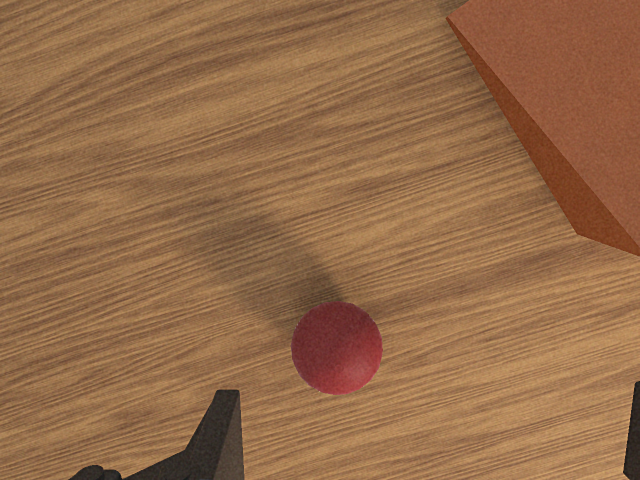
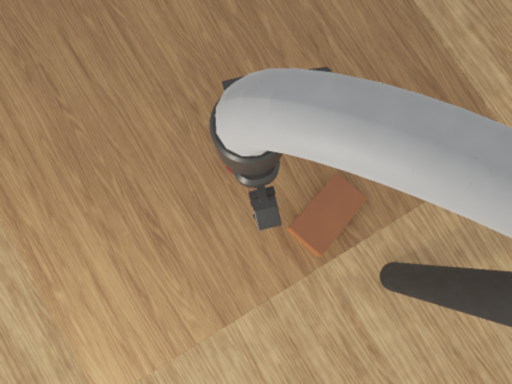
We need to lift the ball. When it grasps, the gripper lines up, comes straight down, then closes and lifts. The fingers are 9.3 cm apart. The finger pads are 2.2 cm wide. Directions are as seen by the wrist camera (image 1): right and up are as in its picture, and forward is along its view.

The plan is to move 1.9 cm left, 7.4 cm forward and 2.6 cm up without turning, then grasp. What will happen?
It slips out as the fingers close.
